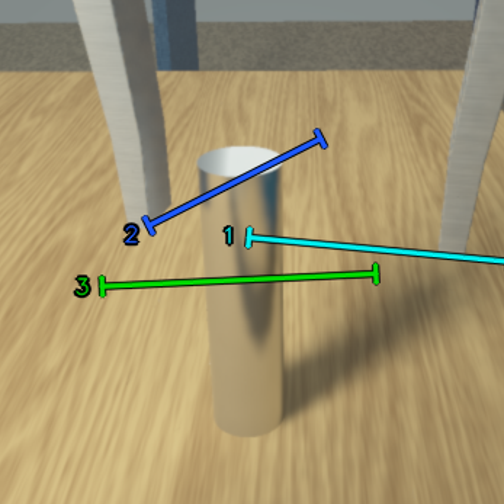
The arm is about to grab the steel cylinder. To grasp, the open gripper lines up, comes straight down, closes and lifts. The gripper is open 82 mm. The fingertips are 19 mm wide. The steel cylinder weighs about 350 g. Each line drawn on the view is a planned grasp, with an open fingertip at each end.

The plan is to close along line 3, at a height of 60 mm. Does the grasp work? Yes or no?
Yes
